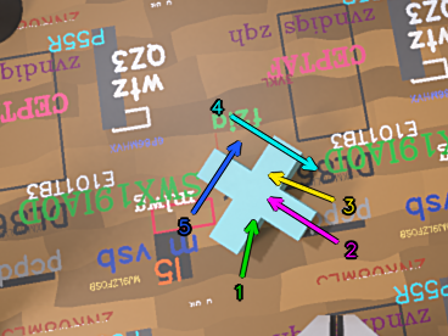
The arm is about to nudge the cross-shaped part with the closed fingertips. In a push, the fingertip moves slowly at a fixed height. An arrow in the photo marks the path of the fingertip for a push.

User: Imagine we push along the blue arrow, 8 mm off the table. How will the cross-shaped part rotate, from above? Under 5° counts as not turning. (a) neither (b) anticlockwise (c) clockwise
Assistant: c
